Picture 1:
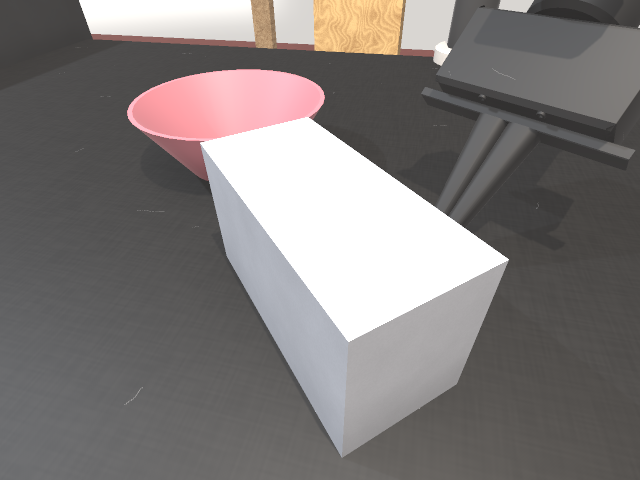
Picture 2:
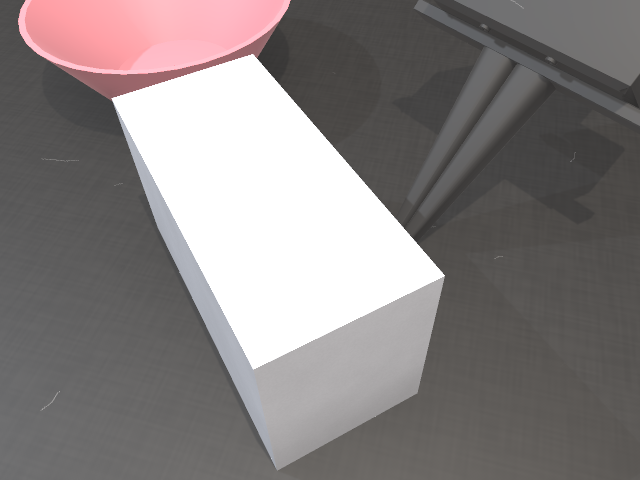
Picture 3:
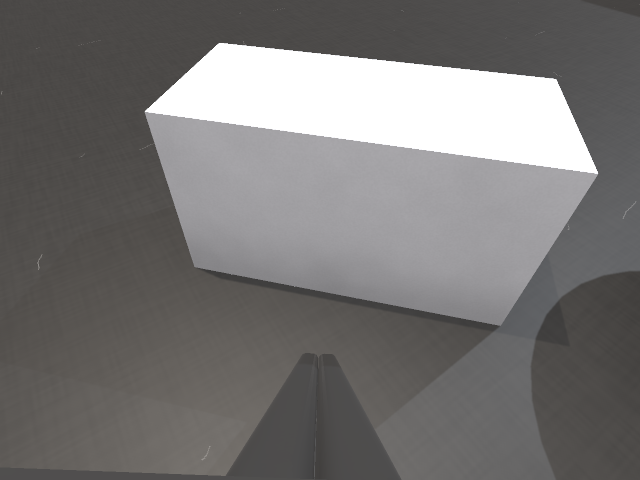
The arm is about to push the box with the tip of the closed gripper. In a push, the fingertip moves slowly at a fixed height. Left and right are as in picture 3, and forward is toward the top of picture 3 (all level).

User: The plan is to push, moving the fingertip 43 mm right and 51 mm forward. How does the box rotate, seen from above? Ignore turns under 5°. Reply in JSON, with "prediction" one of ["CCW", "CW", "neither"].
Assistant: {"prediction": "CCW"}
